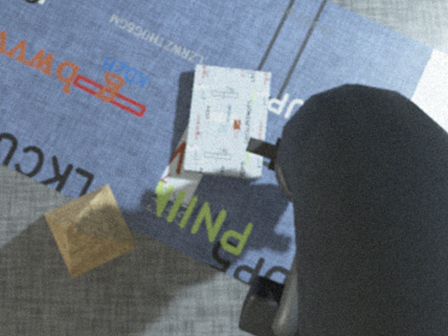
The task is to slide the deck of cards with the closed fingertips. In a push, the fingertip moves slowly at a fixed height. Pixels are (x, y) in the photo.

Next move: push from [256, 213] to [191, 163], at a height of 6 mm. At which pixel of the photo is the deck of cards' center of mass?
[227, 122]

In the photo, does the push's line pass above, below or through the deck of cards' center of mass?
Below it

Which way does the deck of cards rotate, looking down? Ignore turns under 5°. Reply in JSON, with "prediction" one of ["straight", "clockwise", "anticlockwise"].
{"prediction": "clockwise"}
